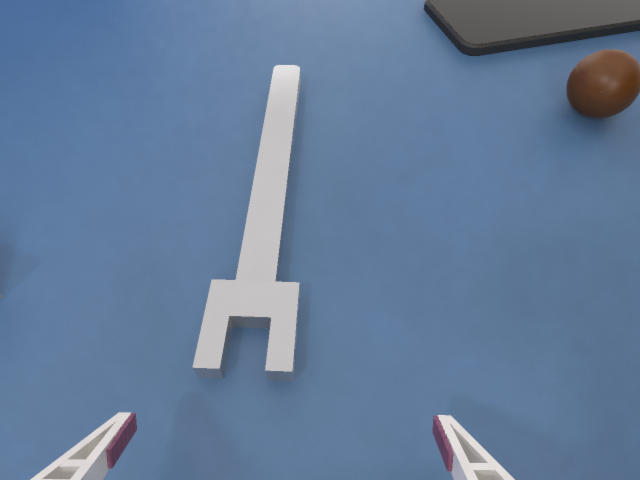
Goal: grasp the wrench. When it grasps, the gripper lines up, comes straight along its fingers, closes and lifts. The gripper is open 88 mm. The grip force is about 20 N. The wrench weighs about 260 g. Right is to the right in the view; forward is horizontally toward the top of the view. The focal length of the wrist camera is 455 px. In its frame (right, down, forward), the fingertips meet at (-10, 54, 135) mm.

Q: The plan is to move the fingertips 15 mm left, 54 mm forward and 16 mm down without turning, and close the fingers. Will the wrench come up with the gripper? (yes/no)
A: yes

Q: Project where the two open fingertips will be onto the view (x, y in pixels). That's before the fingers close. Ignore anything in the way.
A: (144, 291) and (365, 293)
